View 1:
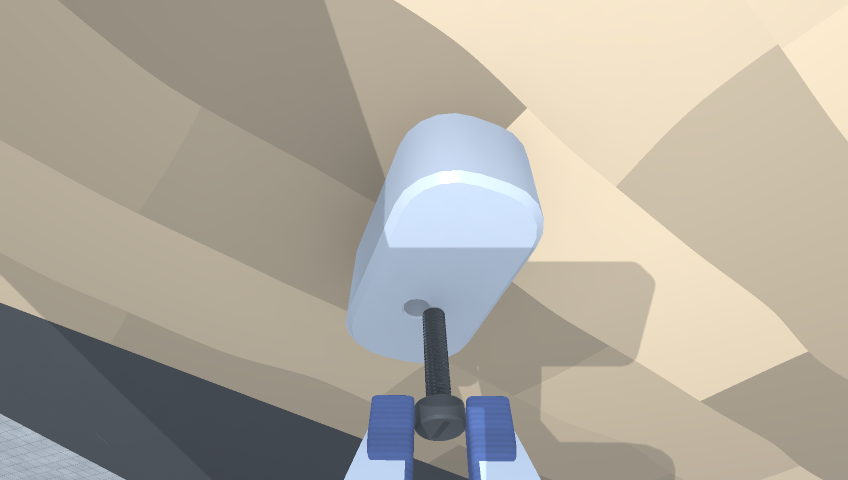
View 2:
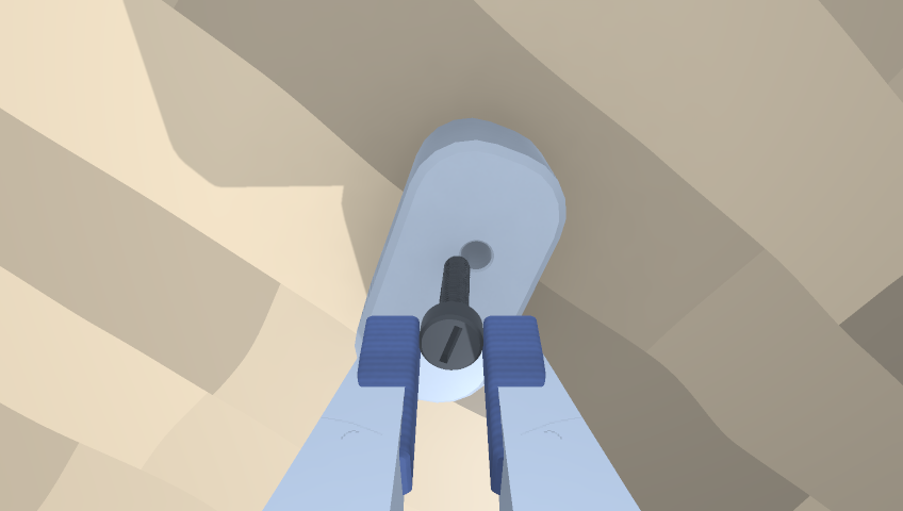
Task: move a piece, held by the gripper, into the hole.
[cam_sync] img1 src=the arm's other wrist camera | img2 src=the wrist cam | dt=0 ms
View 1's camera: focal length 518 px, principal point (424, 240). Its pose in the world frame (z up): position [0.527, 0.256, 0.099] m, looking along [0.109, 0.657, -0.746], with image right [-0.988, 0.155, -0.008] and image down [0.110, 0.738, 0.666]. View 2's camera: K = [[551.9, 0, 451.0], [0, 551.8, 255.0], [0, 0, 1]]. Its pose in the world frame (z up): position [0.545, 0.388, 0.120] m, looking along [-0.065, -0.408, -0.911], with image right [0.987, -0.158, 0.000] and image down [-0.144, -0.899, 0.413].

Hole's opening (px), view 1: (416, 309)
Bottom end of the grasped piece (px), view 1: (433, 314)
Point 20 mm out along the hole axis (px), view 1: (415, 387)
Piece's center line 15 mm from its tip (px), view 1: (437, 373)
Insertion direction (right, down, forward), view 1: [0.01, -0.67, 0.75]
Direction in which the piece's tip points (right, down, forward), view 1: [-0.03, -0.68, 0.73]
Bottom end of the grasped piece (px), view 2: (457, 267)
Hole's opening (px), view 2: (476, 256)
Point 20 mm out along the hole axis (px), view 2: (481, 308)
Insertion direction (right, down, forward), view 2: [0.00, -0.41, 0.91]
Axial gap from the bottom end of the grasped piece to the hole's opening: 2.3 mm
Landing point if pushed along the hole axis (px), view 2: (456, 261)
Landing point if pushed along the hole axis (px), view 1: (433, 306)
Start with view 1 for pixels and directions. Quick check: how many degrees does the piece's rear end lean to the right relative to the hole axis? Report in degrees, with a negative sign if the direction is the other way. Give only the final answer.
2
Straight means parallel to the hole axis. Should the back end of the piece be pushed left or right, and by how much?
Left, 2°
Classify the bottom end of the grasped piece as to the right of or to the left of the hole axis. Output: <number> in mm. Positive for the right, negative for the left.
3.7
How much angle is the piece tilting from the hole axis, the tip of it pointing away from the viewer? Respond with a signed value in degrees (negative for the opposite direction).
-1
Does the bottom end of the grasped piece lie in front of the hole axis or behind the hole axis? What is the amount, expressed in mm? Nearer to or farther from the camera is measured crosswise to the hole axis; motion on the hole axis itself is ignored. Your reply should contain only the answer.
1.2 mm in front
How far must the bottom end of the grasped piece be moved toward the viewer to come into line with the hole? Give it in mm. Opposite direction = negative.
-1.2
